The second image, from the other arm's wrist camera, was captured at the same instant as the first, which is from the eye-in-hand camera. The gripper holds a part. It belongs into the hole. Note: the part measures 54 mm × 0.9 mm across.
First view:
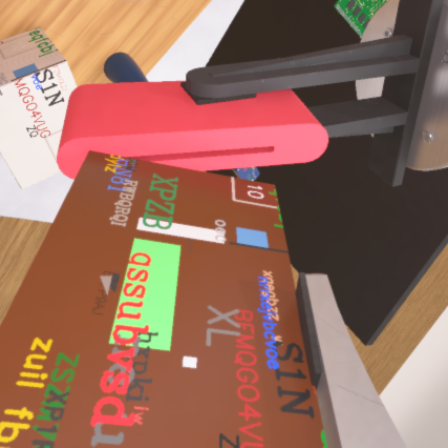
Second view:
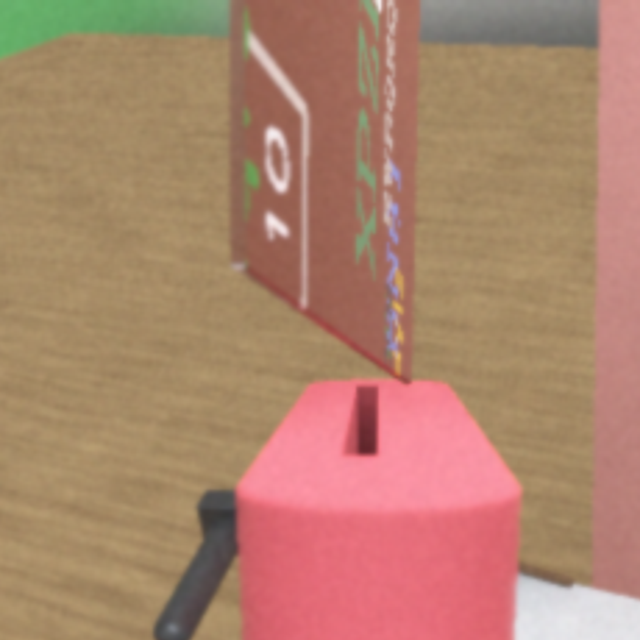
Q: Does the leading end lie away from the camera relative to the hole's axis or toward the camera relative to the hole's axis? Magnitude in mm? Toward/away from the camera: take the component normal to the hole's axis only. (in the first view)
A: Away, 1.3 mm
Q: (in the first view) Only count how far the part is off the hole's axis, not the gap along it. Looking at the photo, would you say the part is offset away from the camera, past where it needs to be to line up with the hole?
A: Yes
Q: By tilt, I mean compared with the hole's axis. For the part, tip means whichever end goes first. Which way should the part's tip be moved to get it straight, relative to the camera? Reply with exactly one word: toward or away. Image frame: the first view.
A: toward
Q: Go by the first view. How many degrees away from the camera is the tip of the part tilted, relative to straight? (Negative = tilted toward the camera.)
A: 3°
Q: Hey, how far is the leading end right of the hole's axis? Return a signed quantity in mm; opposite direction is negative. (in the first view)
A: -1.1
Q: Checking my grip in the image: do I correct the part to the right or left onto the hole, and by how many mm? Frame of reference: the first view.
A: Right, 1.1 mm
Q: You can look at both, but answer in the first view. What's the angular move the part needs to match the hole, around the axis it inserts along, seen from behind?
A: 12 degrees counterclockwise
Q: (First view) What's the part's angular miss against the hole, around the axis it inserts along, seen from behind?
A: 12 degrees clockwise
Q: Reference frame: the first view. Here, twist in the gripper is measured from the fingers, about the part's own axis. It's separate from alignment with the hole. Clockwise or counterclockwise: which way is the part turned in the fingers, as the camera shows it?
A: clockwise
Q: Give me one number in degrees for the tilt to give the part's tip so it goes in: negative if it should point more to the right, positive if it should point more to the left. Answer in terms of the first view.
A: +10°
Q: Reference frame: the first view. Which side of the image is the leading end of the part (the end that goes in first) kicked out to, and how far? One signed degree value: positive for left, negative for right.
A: -10°
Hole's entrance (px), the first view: (185, 155)
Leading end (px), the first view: (184, 169)
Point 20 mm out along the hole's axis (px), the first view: (194, 193)
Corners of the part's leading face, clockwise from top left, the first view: (94, 150), (270, 183), (269, 186), (94, 153)
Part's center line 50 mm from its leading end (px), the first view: (169, 298)
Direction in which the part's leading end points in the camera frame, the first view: [-0.06, -0.44, 0.90]
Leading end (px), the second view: (345, 342)
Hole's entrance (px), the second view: (364, 411)
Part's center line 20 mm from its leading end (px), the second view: (348, 60)
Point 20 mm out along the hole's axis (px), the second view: (363, 124)
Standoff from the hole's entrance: 5.1 mm
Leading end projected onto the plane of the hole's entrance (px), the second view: (345, 410)
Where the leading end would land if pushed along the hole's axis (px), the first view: (182, 160)
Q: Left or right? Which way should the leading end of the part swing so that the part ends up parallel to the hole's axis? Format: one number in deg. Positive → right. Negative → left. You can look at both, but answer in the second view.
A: 1
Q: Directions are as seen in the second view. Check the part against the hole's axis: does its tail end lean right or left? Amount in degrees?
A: Right, 1 degree
